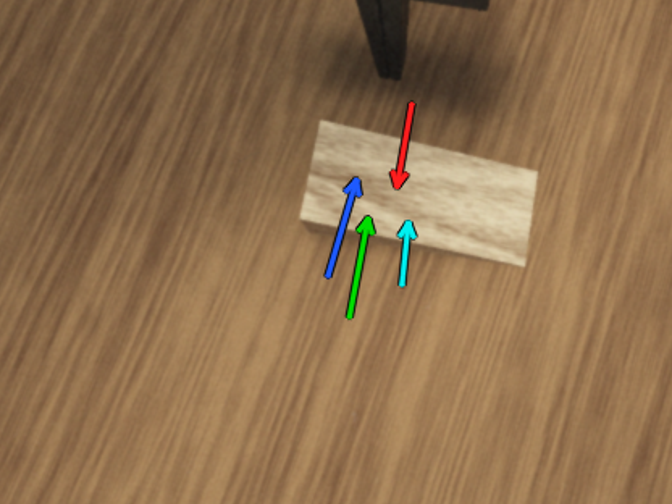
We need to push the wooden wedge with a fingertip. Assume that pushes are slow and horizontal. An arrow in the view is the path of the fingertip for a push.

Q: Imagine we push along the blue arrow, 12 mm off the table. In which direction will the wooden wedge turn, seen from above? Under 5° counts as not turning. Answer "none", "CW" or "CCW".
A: CW

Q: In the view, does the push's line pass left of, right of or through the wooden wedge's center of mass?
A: Left of it

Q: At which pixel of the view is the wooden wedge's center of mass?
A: (394, 193)

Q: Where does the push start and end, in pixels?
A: From (328, 275) to (356, 180)
